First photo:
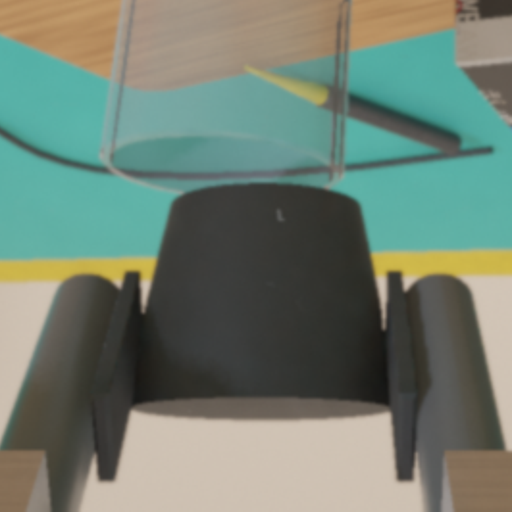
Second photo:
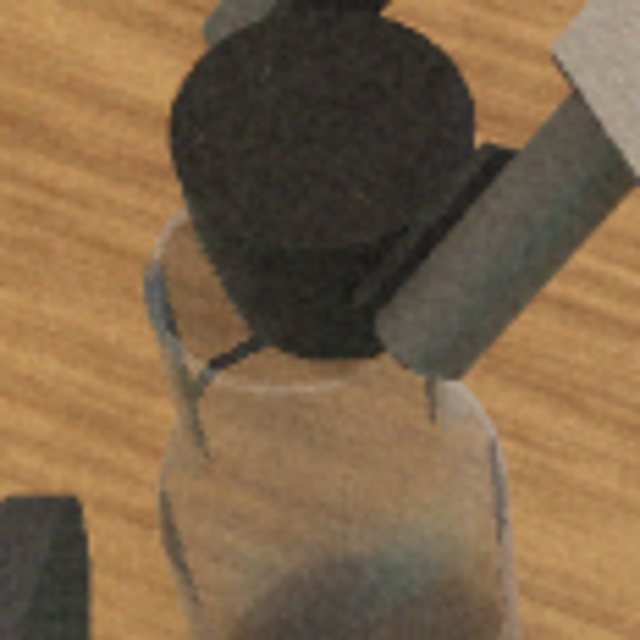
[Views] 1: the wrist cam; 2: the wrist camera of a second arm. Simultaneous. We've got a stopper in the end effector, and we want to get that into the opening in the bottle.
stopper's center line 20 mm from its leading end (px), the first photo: x=262, y=383
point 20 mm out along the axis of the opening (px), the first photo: x=206, y=334
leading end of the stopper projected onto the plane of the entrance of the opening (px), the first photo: x=269, y=165
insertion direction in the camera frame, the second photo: [0.03, 0.52, 0.85]
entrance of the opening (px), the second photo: x=289, y=273
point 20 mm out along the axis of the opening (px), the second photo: x=264, y=146
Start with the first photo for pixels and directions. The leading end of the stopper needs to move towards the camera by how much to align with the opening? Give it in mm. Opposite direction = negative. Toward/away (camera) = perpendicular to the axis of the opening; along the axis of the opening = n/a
-4.0
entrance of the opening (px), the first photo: x=222, y=170
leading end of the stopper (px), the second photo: x=338, y=268
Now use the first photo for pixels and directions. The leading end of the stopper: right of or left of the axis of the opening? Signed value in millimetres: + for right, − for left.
5.9
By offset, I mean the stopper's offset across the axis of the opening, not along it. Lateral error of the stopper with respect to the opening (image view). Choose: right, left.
Right
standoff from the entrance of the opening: 5.4 mm
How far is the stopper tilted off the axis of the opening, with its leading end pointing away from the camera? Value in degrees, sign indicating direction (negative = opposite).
1
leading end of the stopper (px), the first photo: x=266, y=208
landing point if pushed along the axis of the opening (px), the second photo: x=344, y=301
